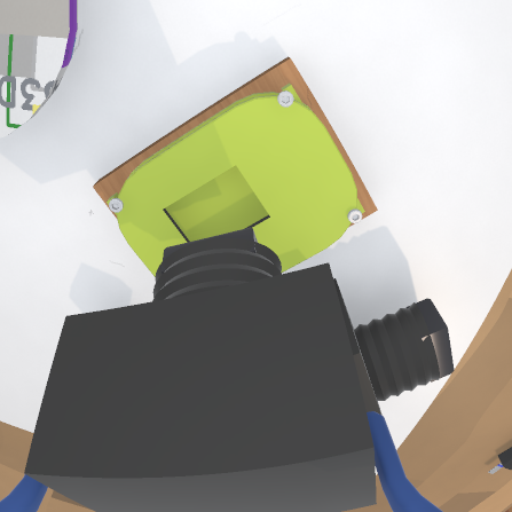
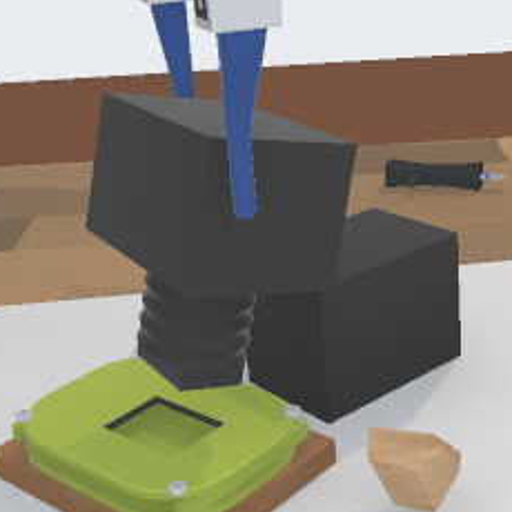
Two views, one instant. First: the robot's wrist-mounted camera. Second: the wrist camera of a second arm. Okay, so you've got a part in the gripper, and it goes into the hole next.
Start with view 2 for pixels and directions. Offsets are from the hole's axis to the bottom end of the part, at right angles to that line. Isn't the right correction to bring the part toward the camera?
Yes
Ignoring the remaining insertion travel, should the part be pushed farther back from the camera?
No.
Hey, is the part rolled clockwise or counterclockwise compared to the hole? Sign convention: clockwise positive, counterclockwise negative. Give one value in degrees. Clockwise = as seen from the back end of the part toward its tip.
+16
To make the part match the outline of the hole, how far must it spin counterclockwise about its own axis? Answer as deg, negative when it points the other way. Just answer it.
+16
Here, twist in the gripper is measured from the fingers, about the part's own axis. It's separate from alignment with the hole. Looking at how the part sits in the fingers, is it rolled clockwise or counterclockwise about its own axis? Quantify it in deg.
18° counterclockwise
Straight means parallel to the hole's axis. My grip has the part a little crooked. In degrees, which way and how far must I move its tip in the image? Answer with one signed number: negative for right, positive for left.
-14°
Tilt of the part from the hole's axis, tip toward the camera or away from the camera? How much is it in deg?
5° toward
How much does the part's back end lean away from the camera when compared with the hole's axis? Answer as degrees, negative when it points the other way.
+5
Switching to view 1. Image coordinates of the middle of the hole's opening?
(216, 213)
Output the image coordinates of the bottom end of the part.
(217, 259)
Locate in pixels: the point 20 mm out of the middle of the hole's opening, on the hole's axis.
(212, 245)
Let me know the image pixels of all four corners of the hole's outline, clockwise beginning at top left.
(162, 209), (235, 165), (270, 217), (198, 257)
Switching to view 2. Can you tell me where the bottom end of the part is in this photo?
(187, 370)
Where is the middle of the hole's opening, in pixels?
(163, 425)
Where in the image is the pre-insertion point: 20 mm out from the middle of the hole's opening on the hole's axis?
(155, 355)
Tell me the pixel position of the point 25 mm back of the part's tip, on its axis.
(201, 279)
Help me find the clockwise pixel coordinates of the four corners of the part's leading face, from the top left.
(138, 356), (194, 351), (238, 385), (180, 391)
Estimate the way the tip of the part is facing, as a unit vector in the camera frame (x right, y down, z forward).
[-0.15, 0.98, 0.14]
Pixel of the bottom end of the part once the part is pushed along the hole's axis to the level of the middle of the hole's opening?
(192, 416)
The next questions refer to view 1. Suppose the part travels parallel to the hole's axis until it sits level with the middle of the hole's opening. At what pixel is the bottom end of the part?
(219, 237)
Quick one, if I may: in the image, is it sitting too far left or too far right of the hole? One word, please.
right
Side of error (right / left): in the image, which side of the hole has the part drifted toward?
Right
